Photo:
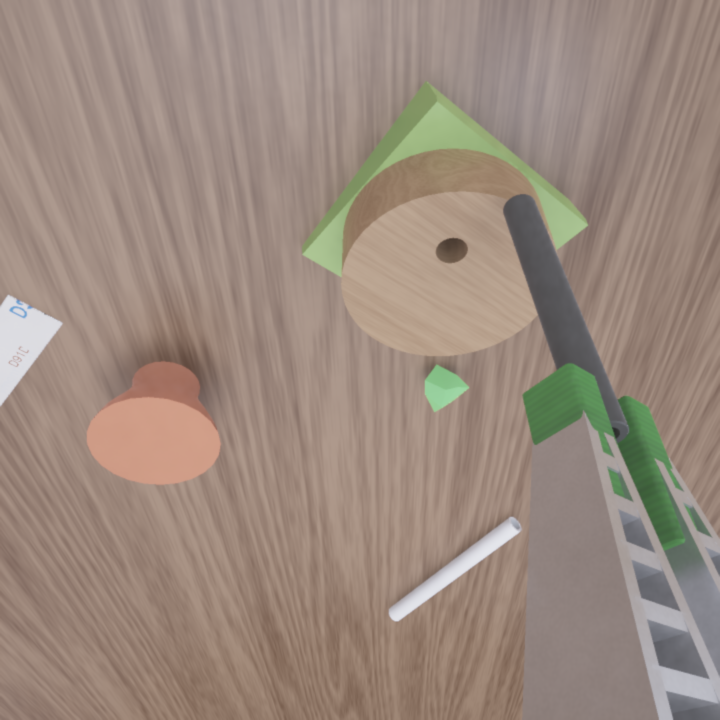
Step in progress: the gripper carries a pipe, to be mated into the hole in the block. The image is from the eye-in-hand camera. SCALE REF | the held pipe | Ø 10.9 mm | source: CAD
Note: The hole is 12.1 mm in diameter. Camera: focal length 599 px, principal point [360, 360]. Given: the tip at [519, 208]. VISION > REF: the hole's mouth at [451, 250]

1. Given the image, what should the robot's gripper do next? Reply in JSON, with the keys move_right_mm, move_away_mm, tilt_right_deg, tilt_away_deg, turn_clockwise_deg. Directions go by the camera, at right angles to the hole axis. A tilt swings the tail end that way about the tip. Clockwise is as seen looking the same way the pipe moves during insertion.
{"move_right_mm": -25.9, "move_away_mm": 17.3, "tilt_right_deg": -2, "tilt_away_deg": 0, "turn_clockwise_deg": 0}
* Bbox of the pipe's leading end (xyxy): [503, 194, 535, 221]
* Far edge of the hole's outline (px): [455, 262]
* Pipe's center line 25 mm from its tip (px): [536, 254]
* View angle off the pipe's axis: 37 degrees
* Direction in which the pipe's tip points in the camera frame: [-0.04, -0.74, 0.67]
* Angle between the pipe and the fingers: 2 degrees
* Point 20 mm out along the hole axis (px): [457, 286]
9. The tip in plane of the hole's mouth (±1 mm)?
No
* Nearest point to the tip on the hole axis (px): [454, 265]
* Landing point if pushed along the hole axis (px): [515, 193]
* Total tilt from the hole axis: 2 degrees
